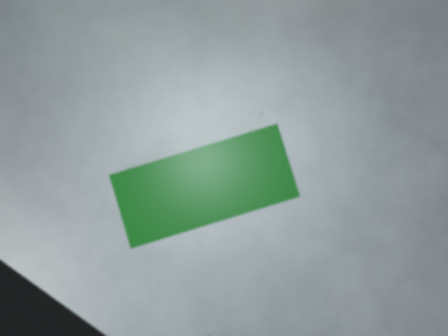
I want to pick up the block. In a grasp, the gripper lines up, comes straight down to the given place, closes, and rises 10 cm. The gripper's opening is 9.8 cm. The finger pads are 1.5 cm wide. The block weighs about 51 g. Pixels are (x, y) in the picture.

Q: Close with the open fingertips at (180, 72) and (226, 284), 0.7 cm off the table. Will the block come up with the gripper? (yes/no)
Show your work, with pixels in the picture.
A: Way in: clear.
The fingers overlap it by 1.7 cm from their tips.
Width at the pads: 3.2 cm
Once gripped, the pads press on it head-on.
Weight: about 51 g
Center of mass: (204, 183), 0.0 cm horizontally from the middle of where it's gripped
The pads can hold that.
Answer: yes
